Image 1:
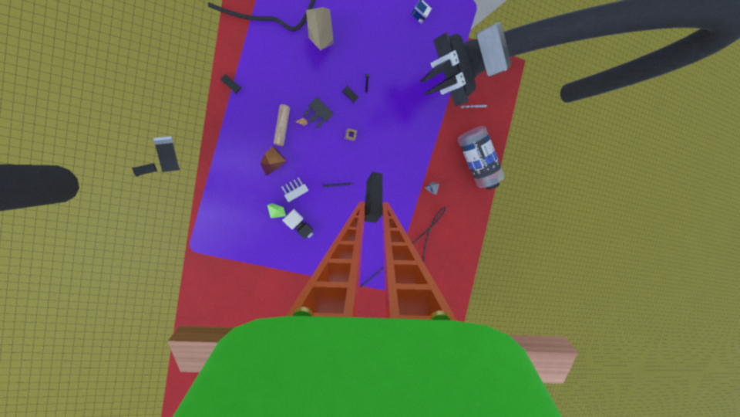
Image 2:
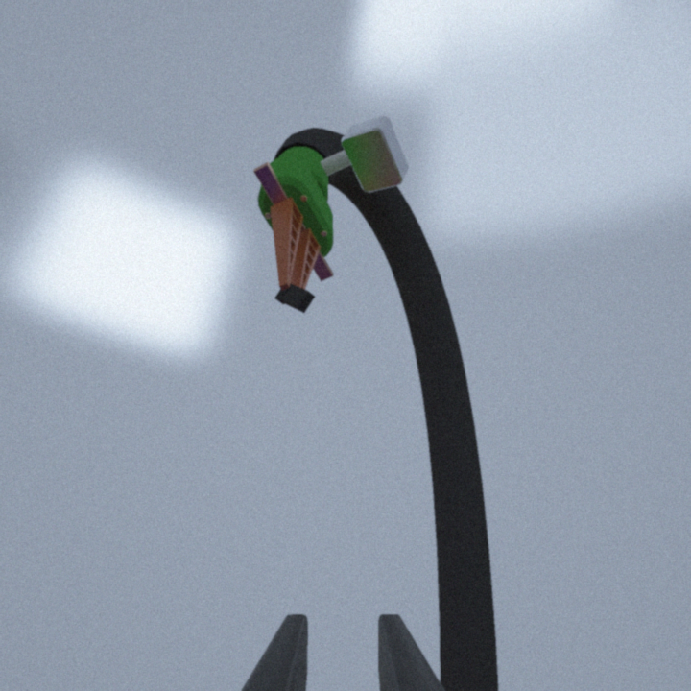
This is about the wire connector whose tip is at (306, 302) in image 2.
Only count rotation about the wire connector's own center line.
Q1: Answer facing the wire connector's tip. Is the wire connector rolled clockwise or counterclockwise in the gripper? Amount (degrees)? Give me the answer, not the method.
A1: counterclockwise, 18 deg
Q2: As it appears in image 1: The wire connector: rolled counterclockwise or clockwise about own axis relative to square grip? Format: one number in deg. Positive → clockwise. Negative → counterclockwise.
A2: 18
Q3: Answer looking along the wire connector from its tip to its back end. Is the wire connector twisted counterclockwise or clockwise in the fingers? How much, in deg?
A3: counterclockwise, 18 deg
